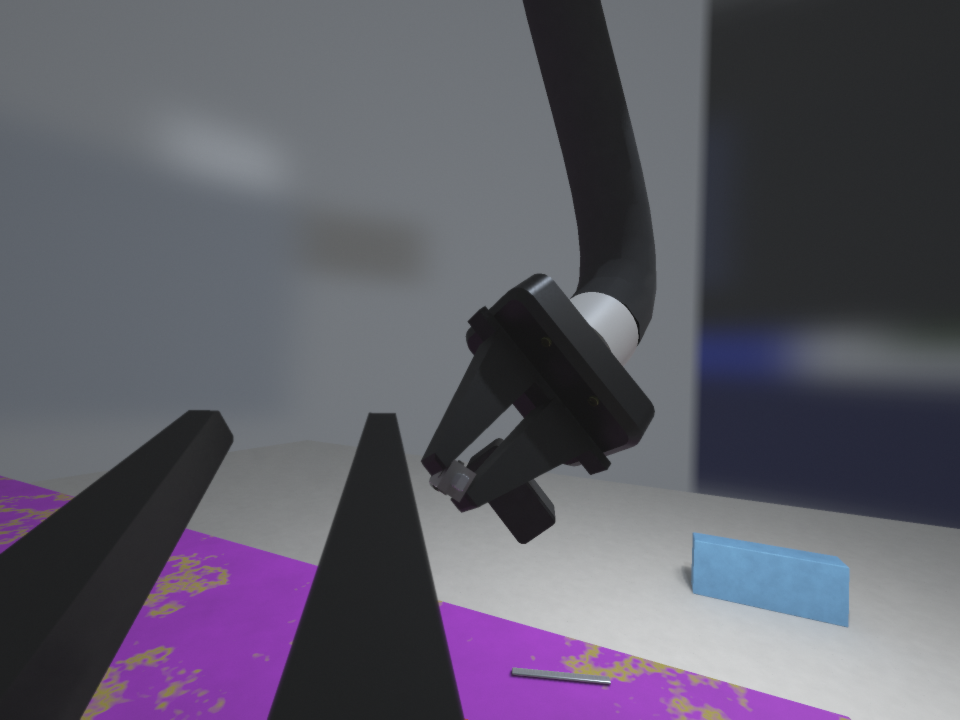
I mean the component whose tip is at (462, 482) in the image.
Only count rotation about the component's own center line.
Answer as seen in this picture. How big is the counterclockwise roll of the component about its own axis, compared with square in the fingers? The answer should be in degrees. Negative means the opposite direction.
+17

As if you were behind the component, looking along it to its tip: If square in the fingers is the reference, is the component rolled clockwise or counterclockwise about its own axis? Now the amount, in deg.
Clockwise, 17°

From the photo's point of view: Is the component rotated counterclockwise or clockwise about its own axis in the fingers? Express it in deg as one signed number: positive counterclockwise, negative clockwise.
+17

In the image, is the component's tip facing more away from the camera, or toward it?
Toward
